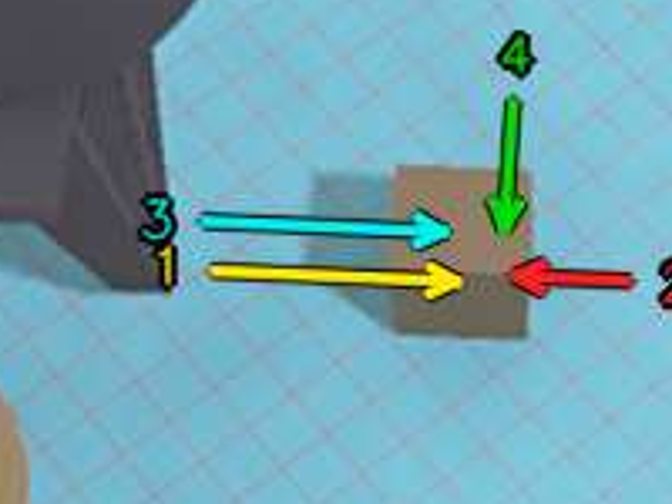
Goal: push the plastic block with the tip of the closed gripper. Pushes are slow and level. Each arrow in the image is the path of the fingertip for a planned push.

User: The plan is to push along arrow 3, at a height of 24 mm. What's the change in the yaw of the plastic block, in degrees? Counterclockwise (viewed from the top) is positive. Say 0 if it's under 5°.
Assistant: 0
